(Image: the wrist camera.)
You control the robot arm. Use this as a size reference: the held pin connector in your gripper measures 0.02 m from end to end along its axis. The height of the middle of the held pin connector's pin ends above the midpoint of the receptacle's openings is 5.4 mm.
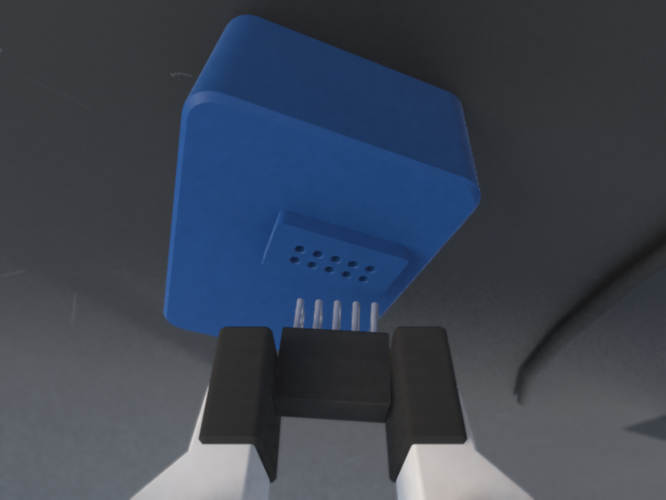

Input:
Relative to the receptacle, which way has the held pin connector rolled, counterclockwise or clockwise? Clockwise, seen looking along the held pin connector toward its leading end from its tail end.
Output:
counterclockwise
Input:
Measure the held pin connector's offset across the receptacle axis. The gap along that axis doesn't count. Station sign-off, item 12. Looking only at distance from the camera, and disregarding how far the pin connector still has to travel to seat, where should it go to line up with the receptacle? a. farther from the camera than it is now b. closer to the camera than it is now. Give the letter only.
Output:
b
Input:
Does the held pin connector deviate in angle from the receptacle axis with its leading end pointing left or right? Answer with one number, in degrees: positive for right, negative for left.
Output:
-1
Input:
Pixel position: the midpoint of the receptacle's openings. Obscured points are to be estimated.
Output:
[332, 265]
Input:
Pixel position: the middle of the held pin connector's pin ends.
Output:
[337, 307]
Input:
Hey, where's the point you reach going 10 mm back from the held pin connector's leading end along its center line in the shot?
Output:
[334, 355]
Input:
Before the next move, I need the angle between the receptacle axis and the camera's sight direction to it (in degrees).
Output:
52
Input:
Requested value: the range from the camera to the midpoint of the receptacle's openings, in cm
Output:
8.2 cm
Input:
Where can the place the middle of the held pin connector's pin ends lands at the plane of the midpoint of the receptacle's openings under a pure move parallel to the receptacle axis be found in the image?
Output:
[339, 284]
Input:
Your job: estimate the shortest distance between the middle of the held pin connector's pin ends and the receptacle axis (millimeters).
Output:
6
